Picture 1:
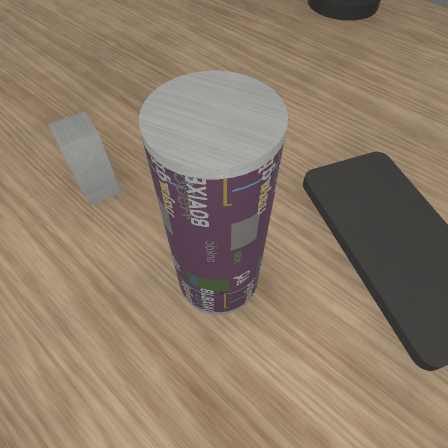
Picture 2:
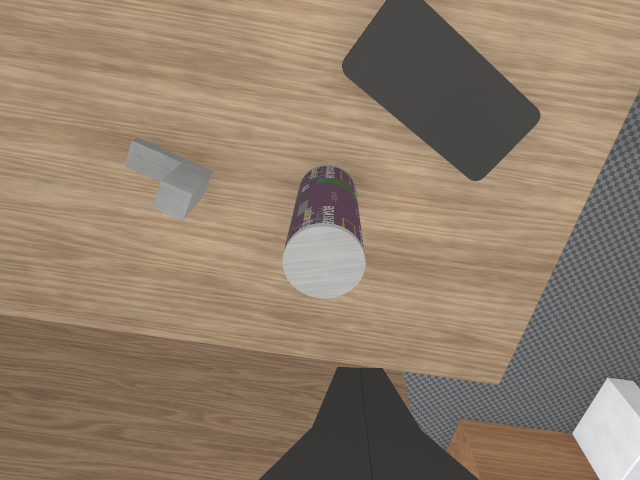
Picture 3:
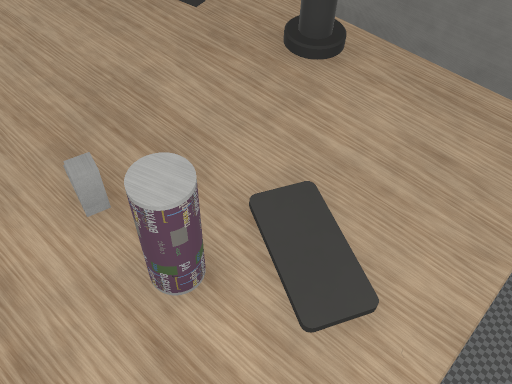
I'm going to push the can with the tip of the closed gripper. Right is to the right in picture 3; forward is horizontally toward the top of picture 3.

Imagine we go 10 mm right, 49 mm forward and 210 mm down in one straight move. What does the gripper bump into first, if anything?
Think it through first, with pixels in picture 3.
Path of the gripper's tip: (190, 1) to (222, 179)
Height above the table: 263 mm to 53 mm
Nothing is in the way.
Answer: Nothing
